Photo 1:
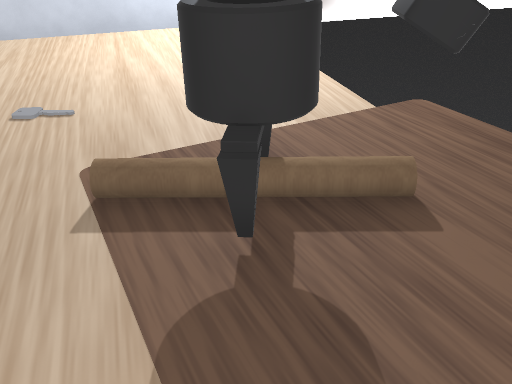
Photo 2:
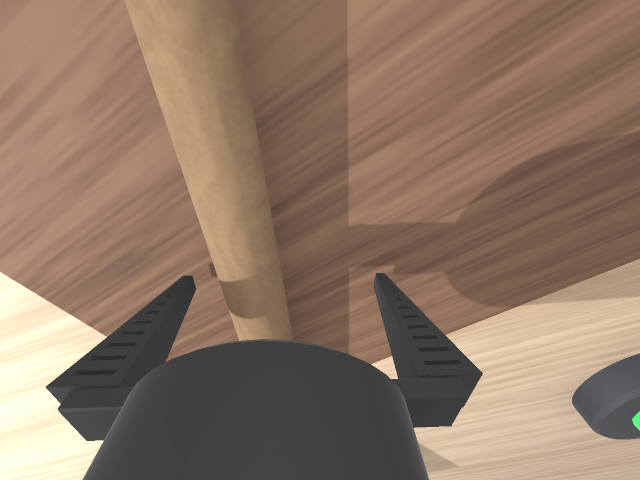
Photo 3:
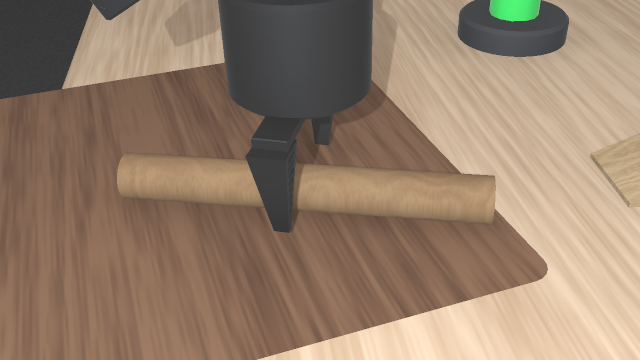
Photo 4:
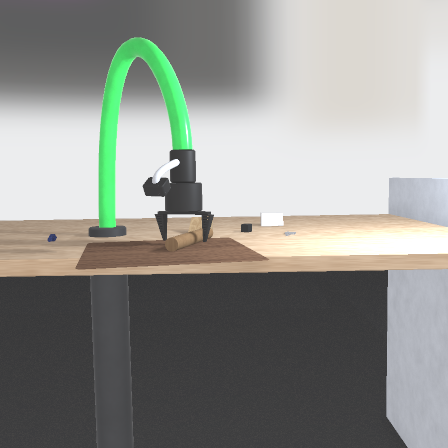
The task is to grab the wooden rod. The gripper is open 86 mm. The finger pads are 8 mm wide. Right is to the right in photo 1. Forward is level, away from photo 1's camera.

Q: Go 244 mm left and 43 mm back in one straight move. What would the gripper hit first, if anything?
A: The wooden rod
